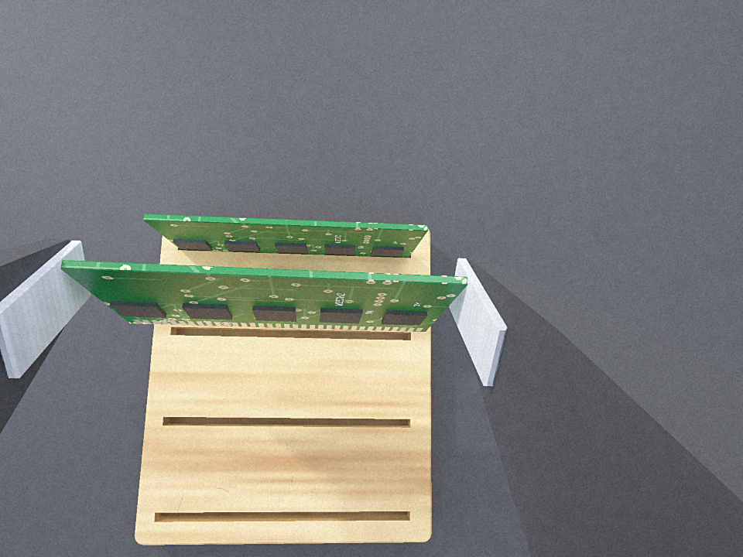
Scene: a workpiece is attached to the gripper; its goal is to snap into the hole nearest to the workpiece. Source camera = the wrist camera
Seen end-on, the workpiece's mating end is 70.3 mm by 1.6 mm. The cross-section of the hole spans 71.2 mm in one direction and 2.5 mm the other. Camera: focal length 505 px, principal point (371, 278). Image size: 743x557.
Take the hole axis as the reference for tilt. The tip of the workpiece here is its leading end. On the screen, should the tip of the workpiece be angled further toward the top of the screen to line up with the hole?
Yes
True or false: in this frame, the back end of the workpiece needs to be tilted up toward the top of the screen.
False
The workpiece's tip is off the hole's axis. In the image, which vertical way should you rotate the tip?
Up
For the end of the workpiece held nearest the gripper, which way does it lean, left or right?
right
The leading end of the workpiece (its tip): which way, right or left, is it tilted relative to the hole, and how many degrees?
Left, 2°
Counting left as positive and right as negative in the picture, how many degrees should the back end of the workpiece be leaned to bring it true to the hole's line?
2°
